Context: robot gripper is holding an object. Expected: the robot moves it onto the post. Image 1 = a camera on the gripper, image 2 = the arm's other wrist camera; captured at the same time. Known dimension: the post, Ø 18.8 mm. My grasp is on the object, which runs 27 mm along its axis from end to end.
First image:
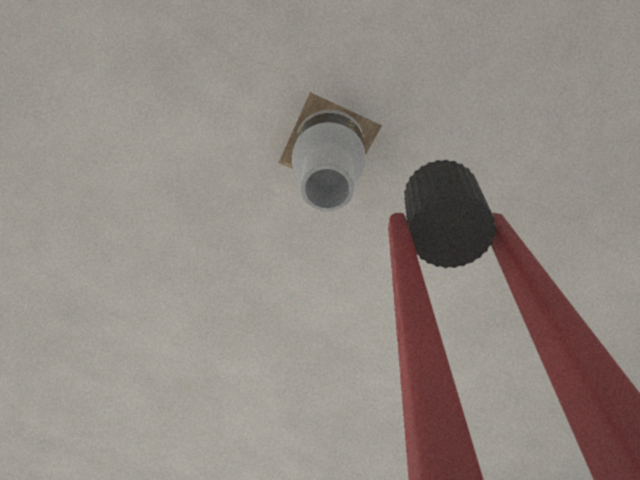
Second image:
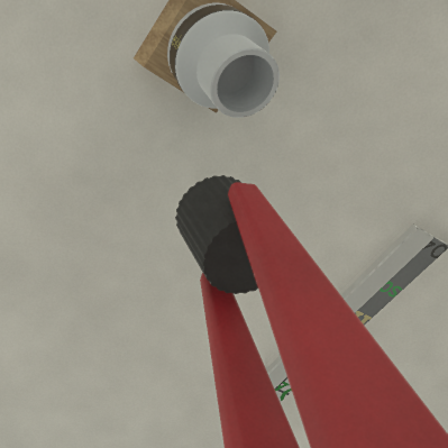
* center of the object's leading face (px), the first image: (440, 193)
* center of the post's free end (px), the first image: (327, 189)
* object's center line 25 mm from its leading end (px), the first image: (450, 230)
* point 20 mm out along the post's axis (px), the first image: (325, 220)
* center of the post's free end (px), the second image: (245, 84)
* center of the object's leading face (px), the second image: (213, 211)
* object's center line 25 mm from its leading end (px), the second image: (245, 253)
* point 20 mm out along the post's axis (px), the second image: (270, 109)
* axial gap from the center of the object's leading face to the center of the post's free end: 0.0027 m
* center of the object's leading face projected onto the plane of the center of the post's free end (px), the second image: (211, 207)
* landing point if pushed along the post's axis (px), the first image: (439, 189)

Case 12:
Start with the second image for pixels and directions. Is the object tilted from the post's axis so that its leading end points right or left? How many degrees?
left, 5°

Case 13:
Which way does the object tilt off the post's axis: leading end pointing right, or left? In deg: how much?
left, 5°

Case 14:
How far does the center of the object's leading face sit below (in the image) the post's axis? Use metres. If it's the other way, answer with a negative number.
+0.0383

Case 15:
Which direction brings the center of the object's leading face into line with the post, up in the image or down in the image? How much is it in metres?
up, 0.0383 m

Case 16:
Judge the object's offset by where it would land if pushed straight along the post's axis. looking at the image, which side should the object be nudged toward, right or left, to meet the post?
right

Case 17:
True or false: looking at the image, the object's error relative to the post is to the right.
False

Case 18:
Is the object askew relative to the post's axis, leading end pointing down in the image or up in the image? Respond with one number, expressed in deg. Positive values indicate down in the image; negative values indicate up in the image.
+4

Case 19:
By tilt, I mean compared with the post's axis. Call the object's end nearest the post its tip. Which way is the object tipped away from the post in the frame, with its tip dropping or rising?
dropping

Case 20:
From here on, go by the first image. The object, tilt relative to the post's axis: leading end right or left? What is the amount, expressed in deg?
right, 3°

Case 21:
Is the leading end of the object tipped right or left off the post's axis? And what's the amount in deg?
right, 3°

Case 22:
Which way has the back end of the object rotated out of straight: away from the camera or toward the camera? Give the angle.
Toward the camera, 5°

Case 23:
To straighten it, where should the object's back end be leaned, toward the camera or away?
It should be leaned away from the camera.
